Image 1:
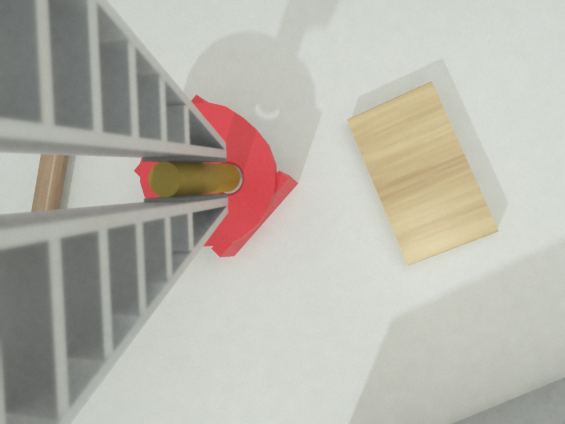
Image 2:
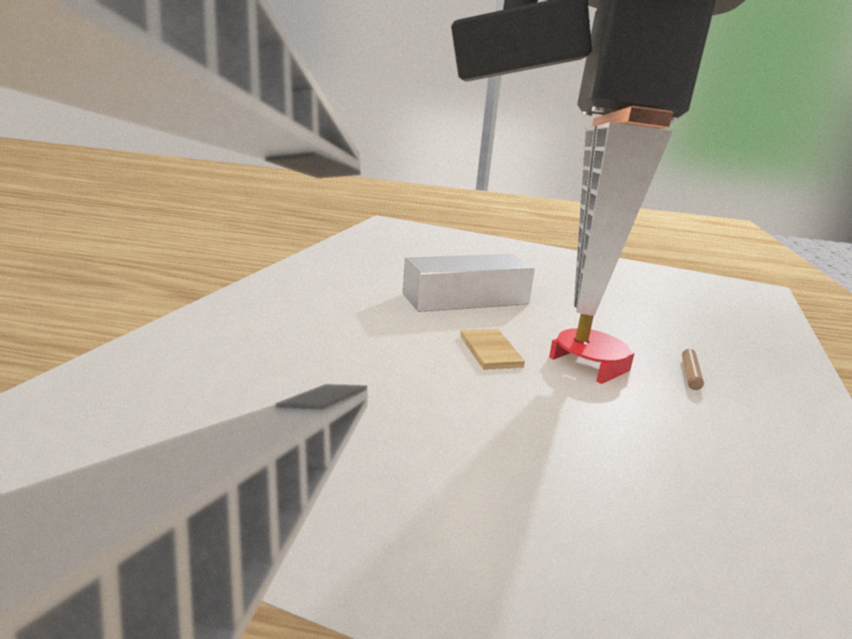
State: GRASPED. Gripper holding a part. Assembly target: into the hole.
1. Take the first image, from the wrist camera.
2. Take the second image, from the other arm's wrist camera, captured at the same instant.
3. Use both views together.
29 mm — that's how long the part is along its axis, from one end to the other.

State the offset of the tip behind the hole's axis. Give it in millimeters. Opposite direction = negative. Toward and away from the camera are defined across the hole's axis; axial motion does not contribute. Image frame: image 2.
-0.1
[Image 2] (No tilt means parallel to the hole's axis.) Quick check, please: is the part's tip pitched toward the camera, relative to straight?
Yes
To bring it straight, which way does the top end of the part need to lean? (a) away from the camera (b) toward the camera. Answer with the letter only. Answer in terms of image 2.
b
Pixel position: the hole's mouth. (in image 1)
(227, 178)
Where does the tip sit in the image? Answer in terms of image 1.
(227, 177)
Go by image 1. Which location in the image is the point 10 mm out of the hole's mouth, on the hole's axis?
(211, 173)
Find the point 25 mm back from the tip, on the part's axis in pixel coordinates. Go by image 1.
(174, 179)
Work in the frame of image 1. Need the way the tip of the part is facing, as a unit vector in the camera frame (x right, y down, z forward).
[0.29, -0.07, 0.95]
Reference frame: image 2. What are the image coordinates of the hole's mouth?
(581, 340)
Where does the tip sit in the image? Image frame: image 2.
(581, 339)
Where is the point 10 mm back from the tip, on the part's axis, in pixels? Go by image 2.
(586, 320)
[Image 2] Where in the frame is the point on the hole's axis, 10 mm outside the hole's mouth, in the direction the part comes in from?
(585, 321)
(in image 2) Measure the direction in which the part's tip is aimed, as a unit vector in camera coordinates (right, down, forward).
[-0.13, 0.95, 0.29]
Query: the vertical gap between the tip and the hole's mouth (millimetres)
0.6 mm
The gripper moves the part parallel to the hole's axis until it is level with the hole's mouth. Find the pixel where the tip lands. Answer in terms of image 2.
(581, 340)
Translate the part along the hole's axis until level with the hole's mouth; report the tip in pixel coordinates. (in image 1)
(227, 178)
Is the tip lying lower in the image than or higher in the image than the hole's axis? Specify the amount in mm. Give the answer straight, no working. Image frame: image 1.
higher, 0.1 mm
